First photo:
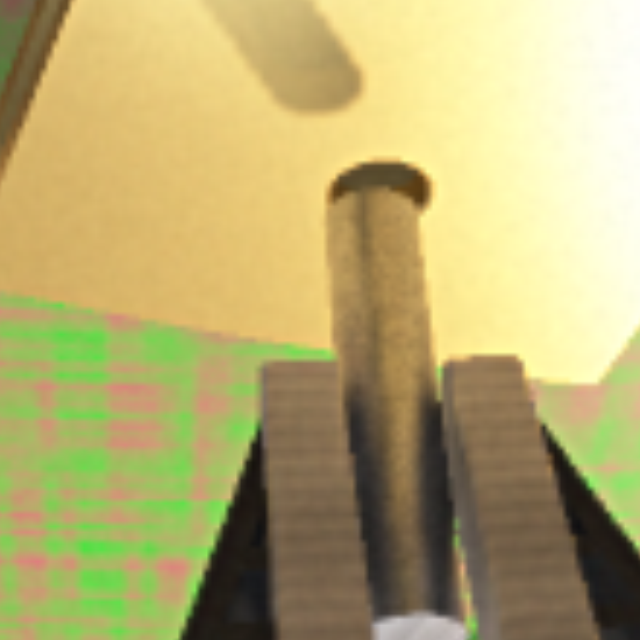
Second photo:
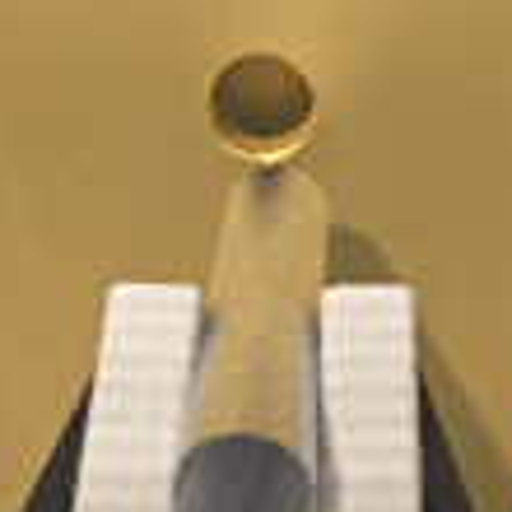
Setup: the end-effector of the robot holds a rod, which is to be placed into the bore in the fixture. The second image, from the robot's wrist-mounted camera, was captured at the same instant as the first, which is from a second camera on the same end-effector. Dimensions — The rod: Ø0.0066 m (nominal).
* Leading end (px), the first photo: (371, 218)
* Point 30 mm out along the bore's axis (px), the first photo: (414, 533)
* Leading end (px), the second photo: (277, 211)
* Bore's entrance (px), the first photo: (380, 194)
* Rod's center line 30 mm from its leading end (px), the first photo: (405, 581)
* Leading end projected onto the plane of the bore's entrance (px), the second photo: (282, 175)
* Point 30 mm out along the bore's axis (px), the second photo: (226, 297)
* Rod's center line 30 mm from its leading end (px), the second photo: (248, 445)
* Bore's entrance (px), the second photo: (260, 107)
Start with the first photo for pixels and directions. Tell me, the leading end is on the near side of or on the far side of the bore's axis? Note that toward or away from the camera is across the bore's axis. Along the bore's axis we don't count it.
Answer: Near side
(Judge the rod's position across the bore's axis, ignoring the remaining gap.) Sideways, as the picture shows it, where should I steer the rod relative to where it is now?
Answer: Further right
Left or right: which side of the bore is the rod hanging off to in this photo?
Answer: left
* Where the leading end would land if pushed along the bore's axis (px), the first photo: (364, 150)
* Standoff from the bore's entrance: 6.6 mm
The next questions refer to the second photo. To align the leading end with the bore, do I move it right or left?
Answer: Left
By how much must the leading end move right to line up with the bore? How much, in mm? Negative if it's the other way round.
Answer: -2.2
